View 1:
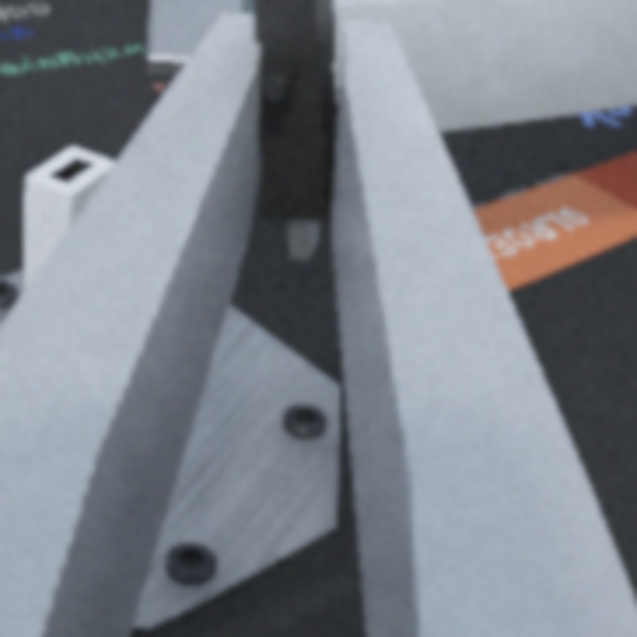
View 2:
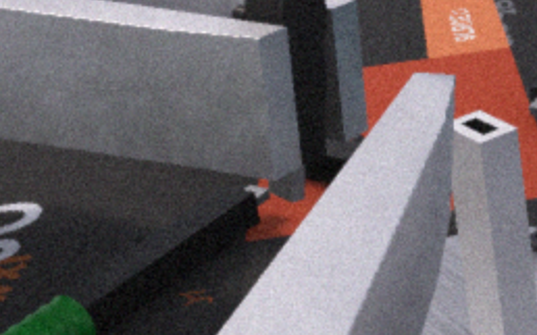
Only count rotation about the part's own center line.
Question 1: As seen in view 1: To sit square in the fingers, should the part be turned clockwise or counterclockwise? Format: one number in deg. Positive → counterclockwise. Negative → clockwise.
+11
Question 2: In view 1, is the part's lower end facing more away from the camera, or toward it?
Away
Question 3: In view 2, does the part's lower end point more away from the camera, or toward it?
Away
